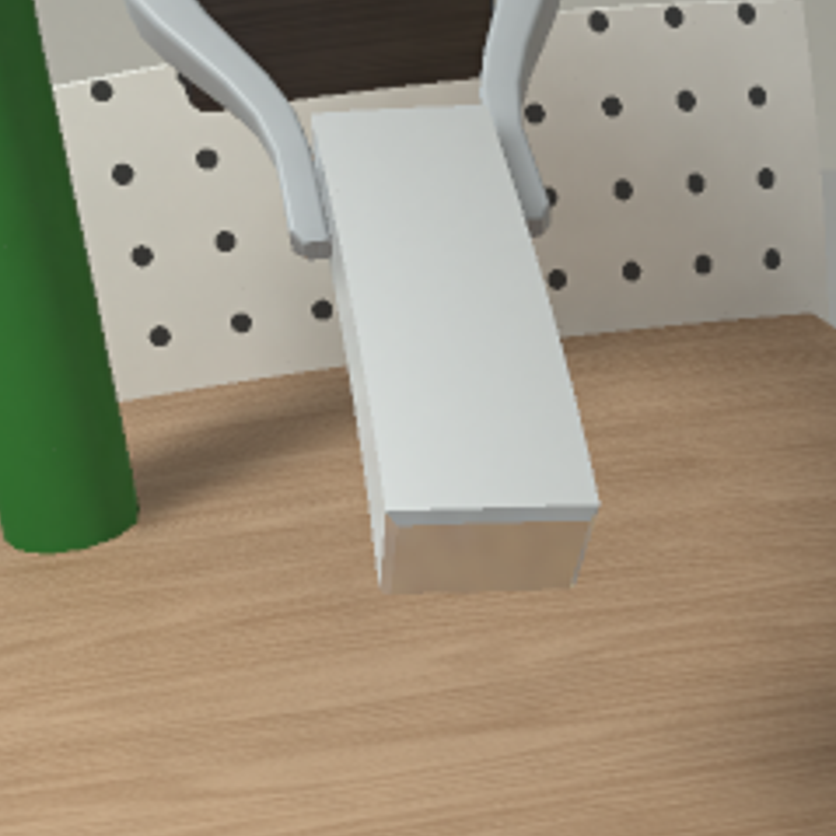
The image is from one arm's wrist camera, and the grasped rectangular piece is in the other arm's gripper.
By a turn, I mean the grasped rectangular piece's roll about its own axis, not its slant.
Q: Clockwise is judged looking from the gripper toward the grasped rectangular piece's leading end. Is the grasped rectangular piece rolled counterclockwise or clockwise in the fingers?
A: Counterclockwise
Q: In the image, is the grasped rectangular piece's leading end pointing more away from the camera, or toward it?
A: Toward
